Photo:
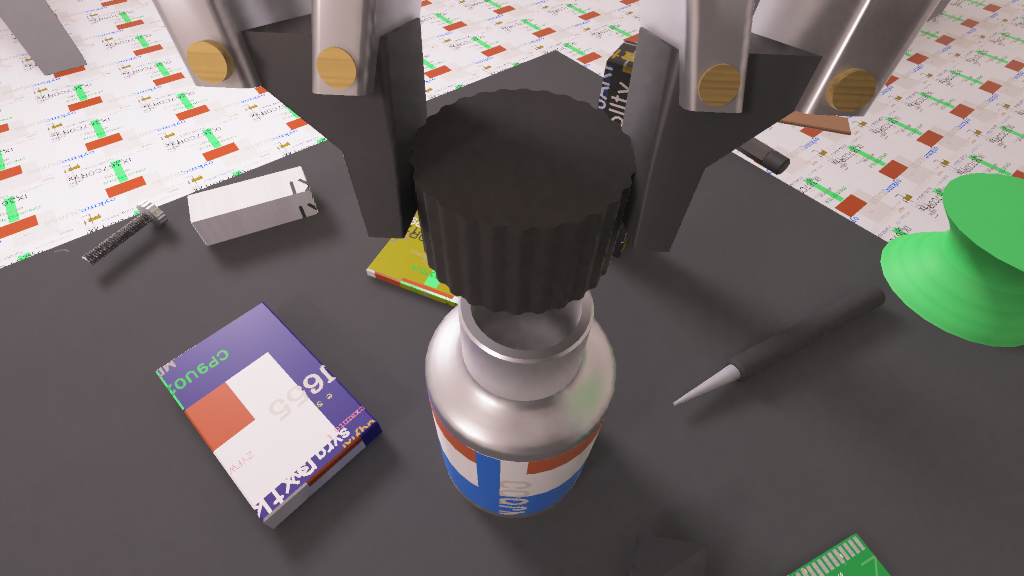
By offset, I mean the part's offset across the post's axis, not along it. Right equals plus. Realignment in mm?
2.4 mm

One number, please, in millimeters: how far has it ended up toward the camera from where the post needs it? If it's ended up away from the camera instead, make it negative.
-4.0 mm

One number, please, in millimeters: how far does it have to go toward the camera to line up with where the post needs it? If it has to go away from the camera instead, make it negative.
+4.0 mm
